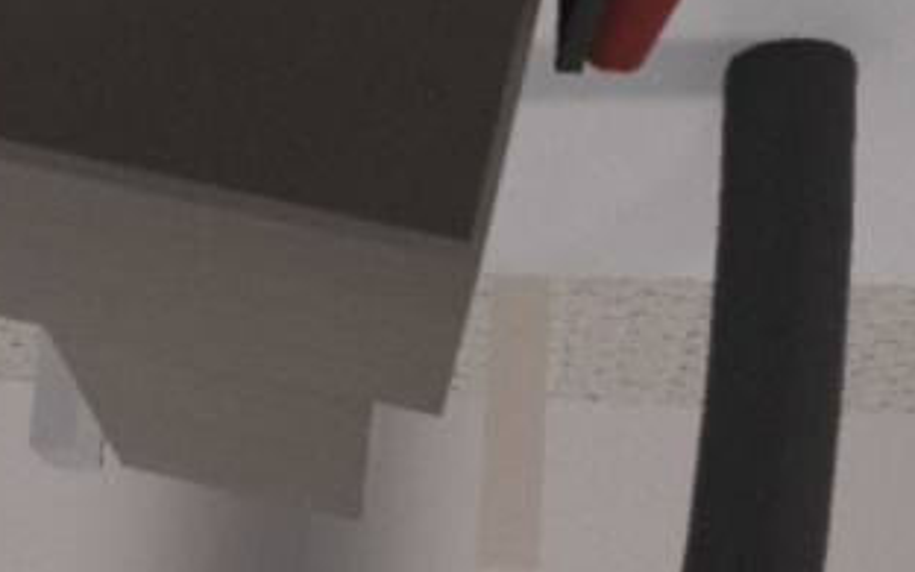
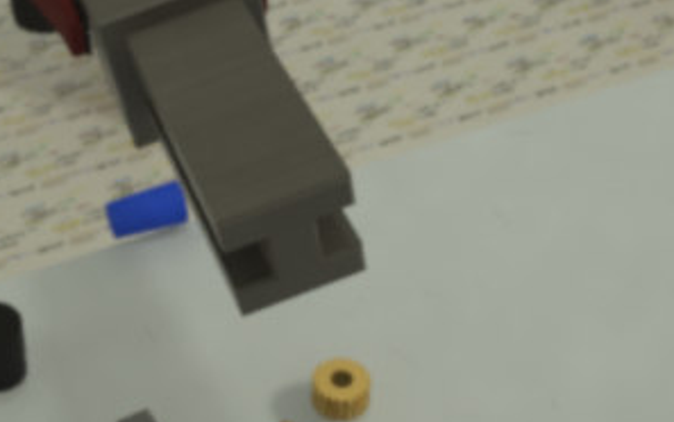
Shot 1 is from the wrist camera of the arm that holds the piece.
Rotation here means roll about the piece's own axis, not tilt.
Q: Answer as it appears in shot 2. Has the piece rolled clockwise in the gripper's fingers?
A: no
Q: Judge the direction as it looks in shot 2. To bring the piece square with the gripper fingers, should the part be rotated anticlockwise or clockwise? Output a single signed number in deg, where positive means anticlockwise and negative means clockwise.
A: -10
